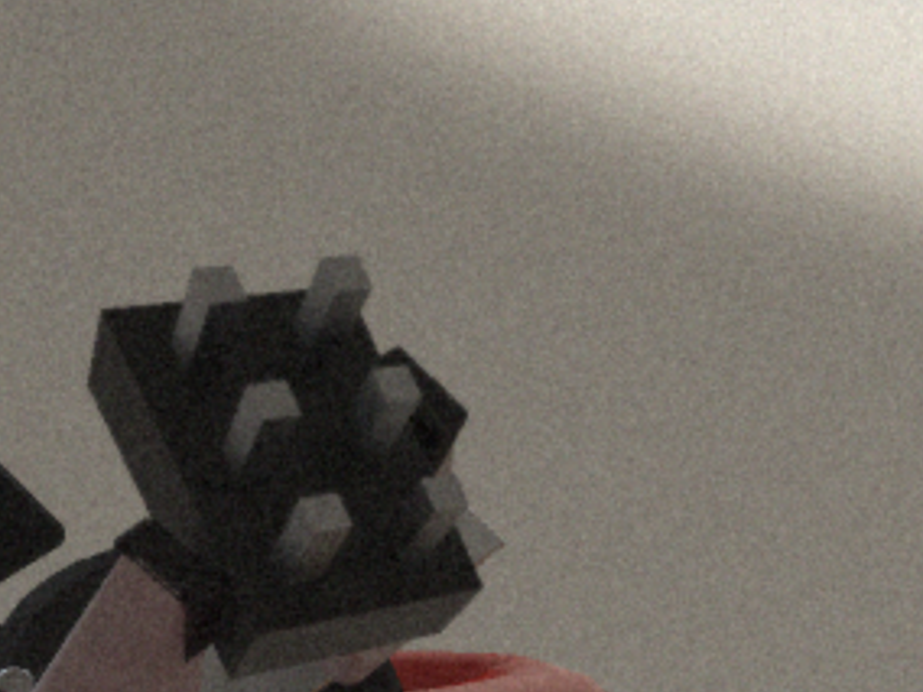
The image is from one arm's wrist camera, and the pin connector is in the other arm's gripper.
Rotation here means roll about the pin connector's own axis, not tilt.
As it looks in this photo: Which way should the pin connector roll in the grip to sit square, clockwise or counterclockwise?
counterclockwise

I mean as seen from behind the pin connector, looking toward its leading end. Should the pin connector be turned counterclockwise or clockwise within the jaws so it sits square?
clockwise

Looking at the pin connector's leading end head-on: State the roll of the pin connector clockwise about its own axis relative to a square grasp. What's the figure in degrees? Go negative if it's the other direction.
25

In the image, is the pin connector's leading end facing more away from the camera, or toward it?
toward
